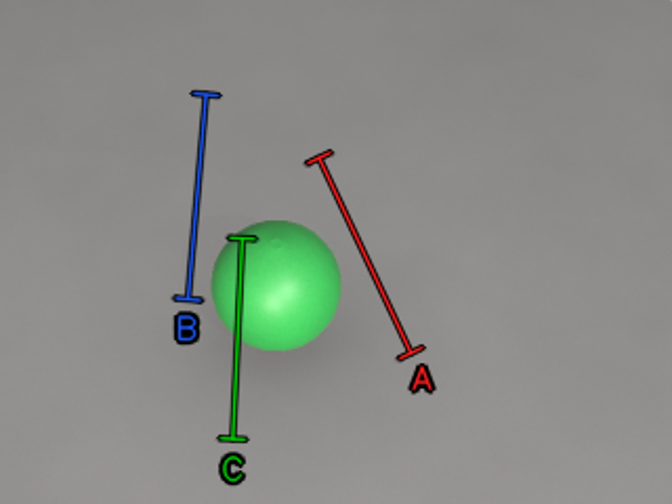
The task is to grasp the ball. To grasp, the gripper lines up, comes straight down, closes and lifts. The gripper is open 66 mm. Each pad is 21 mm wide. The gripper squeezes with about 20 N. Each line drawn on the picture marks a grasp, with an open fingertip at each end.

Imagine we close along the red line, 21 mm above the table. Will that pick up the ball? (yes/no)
no
